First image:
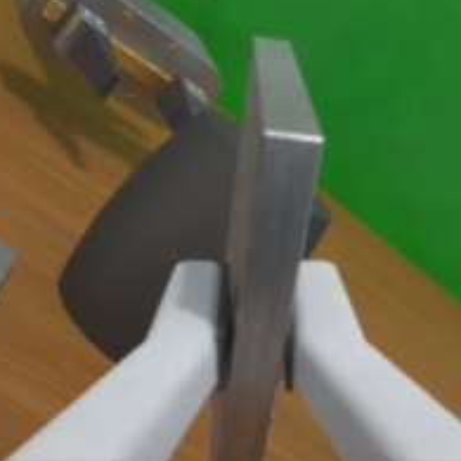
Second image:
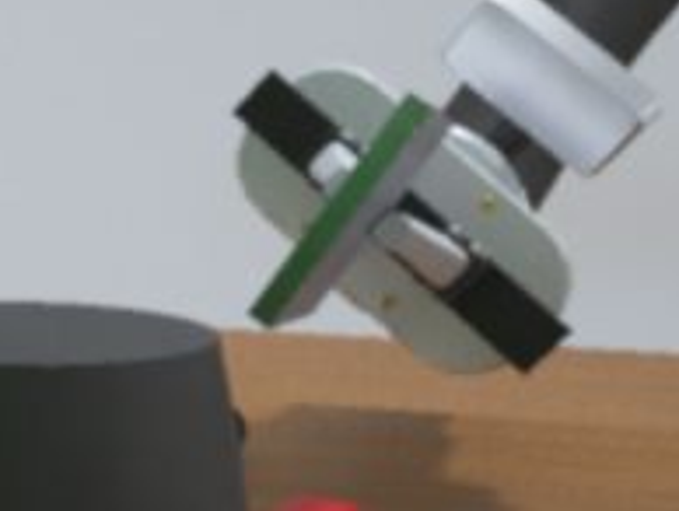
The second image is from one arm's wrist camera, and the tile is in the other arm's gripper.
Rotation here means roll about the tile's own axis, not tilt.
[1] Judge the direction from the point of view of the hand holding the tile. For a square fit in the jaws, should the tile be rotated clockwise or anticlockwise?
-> anticlockwise
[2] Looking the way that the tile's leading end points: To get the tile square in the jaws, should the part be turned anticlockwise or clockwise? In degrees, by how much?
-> 8° anticlockwise
